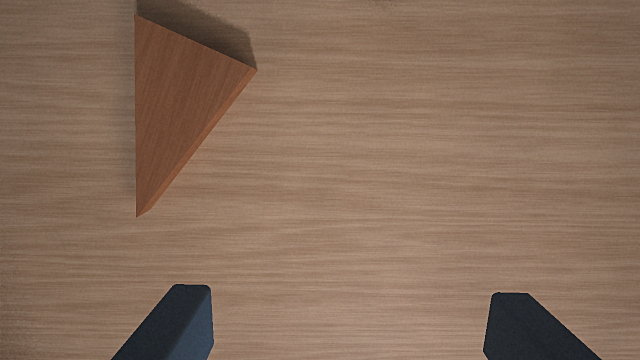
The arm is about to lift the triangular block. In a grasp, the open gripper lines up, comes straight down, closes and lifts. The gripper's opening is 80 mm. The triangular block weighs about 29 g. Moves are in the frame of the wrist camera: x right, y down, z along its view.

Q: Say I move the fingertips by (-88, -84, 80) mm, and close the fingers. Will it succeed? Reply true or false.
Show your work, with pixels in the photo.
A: Open fingertips: (100, 98) and (247, 102)
Their height above the table: 6 mm
Way in: clear.
The fingers overlap it by 10 mm from their tips.
Width at the pads: 48 mm
Once gripped, the pads press on it about 15° from head-on.
Weight: about 29 g
Center of mass: (179, 105), 5 mm horizontally from the middle of where it's gripped
The pads can hold that.
Answer: true
